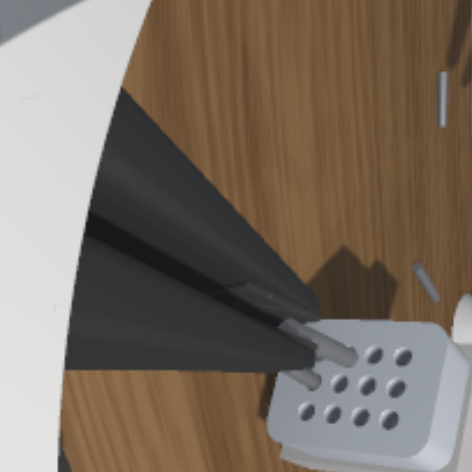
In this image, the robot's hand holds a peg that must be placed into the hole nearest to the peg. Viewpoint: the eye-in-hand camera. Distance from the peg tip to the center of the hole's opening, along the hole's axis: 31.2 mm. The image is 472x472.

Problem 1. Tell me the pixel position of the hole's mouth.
(395, 387)
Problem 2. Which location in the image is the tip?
(349, 358)
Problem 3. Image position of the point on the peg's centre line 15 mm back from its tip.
(320, 344)
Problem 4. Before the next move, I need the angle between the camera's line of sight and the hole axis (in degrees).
29
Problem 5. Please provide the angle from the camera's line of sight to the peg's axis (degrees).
28
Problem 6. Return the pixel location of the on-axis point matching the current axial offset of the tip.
(345, 349)
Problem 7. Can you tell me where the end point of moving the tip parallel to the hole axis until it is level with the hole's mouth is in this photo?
(399, 396)
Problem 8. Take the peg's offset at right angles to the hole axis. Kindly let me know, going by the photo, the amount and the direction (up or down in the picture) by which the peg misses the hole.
Down, 2.5 mm
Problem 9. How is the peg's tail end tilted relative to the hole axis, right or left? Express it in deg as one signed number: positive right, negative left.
2
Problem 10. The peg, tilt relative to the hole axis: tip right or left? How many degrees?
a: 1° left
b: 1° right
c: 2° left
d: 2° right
c
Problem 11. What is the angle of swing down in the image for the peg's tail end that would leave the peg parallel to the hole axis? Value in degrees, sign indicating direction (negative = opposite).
-8
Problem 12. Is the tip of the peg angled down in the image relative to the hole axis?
no
